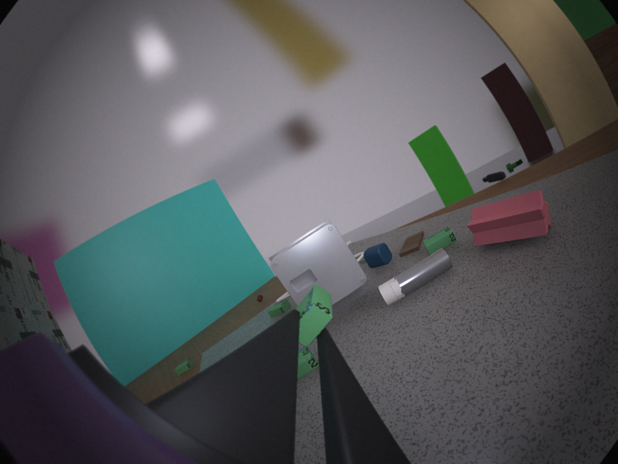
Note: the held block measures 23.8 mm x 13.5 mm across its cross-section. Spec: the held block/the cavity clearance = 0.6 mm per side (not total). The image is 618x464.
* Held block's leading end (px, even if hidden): [313, 302]
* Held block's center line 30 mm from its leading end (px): [310, 322]
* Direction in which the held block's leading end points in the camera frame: [0.07, -0.07, 1.00]
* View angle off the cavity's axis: 14°
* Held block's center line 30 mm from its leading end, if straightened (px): [316, 320]
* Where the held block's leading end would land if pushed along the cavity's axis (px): [308, 276]
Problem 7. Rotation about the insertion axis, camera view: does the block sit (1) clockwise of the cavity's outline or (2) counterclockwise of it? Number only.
2
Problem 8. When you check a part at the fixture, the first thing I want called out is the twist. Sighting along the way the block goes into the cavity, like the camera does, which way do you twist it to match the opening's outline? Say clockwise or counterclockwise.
clockwise
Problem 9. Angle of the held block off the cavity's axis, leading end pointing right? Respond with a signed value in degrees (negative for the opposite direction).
6
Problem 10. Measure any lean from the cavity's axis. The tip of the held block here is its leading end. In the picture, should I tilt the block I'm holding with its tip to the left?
Yes
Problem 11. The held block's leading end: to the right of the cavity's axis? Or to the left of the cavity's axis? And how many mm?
Right, 5.2 mm
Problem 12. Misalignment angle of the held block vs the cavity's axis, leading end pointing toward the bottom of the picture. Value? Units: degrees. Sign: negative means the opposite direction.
-3
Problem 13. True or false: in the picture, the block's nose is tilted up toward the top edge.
True
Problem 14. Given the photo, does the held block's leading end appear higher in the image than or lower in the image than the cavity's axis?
Higher
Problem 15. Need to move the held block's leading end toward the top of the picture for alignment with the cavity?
No
